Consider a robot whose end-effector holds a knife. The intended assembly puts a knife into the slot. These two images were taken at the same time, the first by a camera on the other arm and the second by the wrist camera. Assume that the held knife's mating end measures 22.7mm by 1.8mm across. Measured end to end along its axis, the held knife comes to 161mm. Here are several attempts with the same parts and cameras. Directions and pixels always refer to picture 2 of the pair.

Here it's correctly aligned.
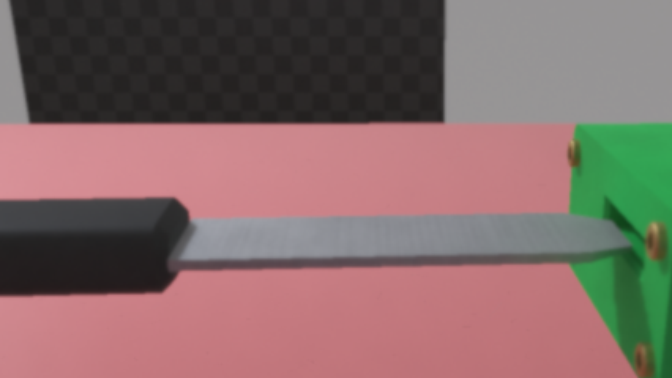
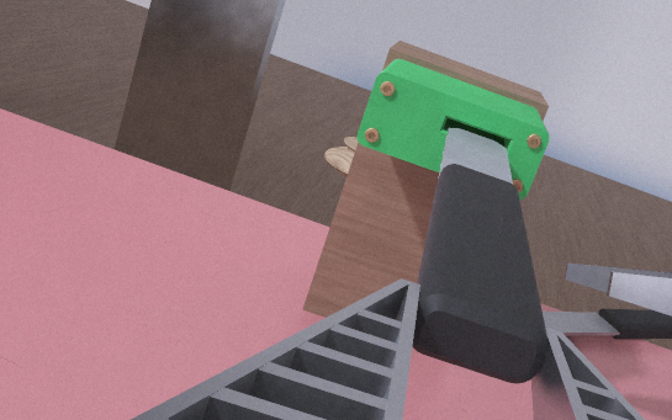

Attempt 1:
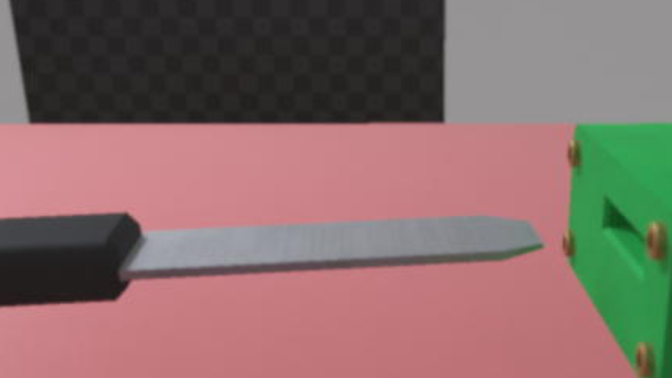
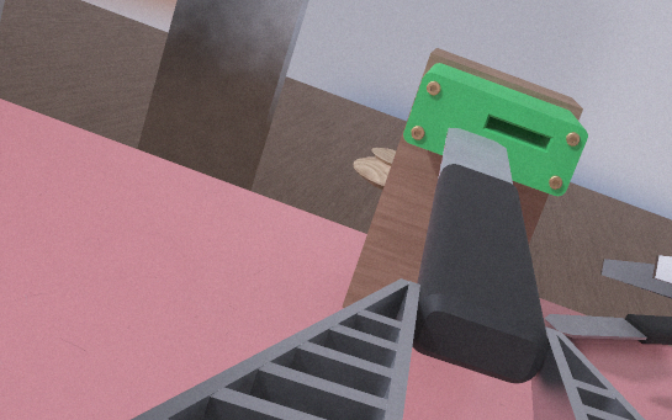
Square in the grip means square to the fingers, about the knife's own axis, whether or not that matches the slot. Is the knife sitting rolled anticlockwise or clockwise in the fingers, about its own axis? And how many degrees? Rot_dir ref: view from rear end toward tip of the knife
0.0°
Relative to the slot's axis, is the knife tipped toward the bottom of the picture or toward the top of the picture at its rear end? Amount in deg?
down, 1.9°
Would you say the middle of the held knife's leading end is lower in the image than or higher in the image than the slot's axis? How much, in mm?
higher, 1.3 mm
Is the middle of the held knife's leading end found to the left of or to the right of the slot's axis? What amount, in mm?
left, 16.3 mm
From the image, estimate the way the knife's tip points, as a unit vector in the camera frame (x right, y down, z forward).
[0.00, -0.24, 0.97]

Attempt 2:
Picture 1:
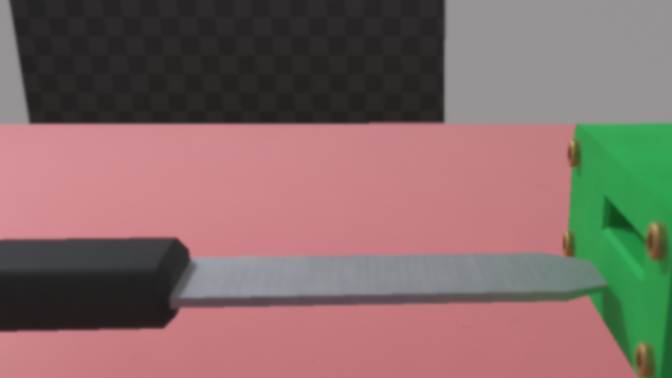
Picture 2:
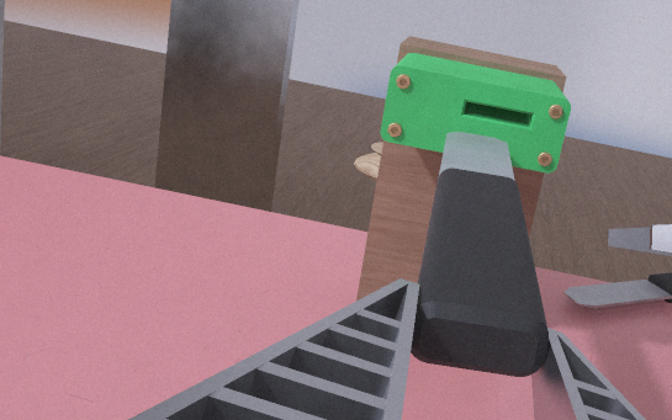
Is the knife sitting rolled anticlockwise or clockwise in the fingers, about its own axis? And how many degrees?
anticlockwise, 10.4°
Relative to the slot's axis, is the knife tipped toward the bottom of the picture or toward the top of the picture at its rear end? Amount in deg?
up, 0.3°
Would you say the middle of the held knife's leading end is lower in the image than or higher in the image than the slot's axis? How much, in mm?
lower, 7.8 mm
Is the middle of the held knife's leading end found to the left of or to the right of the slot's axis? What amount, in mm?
left, 8.1 mm
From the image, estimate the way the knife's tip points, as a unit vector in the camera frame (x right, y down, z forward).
[0.00, -0.24, 0.97]

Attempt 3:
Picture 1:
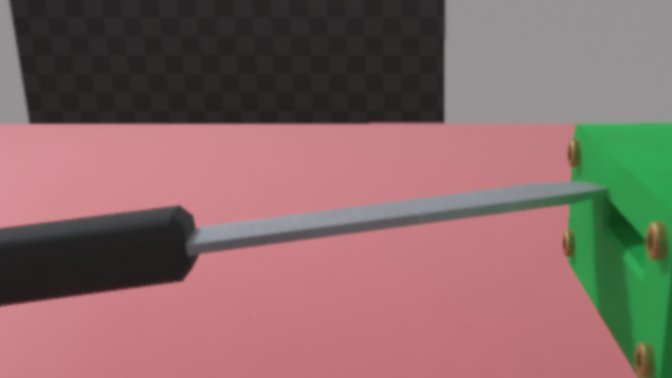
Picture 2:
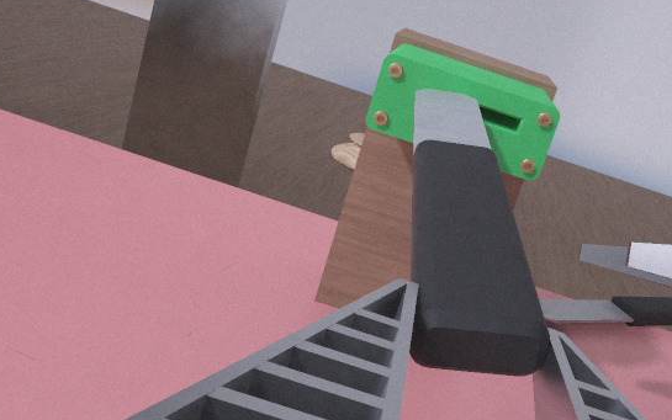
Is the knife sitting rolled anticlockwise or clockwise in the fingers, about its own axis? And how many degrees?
anticlockwise, 10.3°
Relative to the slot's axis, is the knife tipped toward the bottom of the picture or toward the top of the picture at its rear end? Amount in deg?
down, 6.7°
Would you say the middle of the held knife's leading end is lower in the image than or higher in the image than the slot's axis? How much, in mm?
higher, 9.1 mm
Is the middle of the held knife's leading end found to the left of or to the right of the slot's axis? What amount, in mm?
left, 15.6 mm
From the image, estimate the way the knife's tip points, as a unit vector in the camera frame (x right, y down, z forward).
[-0.08, -0.35, 0.93]

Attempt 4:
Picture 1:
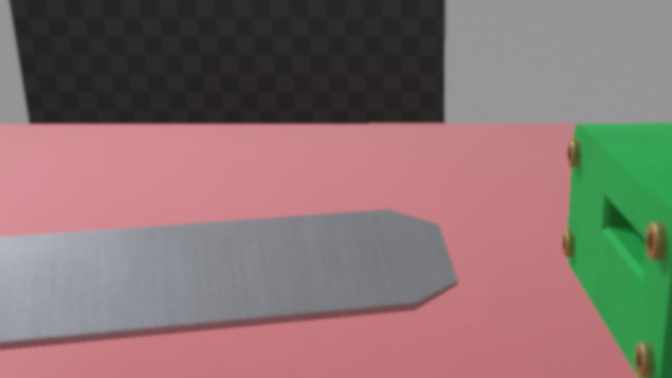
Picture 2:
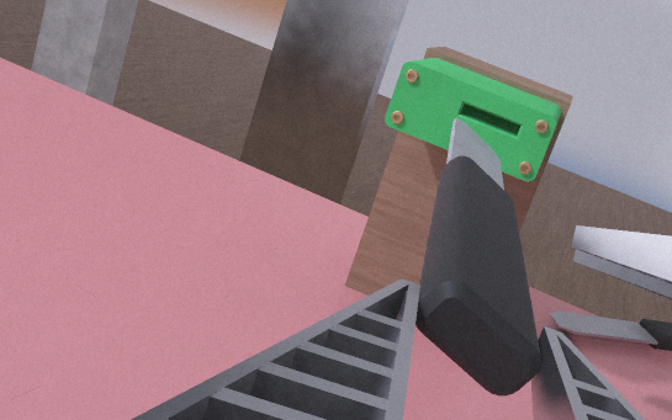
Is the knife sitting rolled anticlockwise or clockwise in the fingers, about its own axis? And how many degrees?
clockwise, 24.7°
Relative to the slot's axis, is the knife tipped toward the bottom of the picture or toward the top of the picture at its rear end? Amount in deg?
down, 3.9°
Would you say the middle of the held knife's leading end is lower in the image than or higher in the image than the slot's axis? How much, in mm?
lower, 2.5 mm
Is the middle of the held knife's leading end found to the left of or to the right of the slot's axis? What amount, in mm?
left, 1.0 mm
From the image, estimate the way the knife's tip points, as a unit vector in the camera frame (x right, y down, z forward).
[0.00, -0.24, 0.97]
